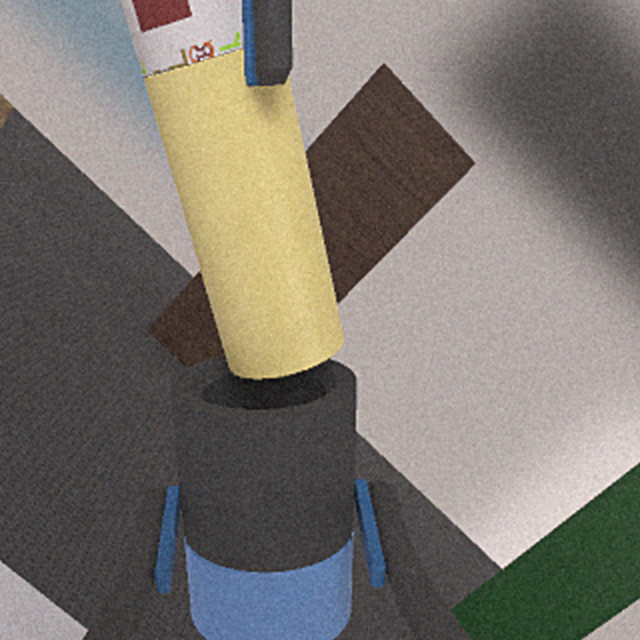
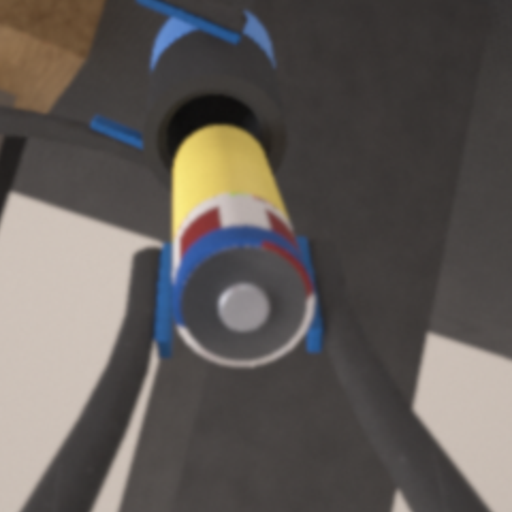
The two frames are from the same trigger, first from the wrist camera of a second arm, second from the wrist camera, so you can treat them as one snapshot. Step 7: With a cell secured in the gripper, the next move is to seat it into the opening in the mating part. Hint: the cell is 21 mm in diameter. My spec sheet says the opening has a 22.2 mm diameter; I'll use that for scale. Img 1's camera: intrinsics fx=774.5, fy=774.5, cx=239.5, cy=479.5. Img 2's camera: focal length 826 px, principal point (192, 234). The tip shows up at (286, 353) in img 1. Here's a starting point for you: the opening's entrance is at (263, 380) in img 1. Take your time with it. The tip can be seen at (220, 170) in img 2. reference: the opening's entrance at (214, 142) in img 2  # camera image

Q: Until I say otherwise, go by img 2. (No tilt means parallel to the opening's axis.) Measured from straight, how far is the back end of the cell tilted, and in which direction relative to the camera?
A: 13°, toward the camera
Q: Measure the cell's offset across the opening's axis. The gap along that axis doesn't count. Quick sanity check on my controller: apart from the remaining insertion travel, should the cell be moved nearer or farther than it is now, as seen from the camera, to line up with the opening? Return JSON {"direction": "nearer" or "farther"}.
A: {"direction": "nearer"}
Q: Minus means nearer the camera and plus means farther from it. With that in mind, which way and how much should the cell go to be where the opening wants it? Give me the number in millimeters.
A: -5.2 mm
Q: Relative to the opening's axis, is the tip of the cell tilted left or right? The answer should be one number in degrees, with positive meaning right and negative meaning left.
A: -2
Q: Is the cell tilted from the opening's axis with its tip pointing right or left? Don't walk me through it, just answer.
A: Left
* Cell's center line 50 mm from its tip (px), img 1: (207, 42)
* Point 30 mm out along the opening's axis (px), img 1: (257, 203)
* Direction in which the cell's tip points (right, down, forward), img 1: [0.26, 0.83, 0.49]
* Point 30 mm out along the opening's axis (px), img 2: (215, 212)
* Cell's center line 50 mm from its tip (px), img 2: (235, 254)
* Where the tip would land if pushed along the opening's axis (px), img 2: (220, 162)
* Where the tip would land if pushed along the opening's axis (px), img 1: (286, 373)
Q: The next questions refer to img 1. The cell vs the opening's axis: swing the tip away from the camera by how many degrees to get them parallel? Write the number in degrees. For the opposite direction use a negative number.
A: -3
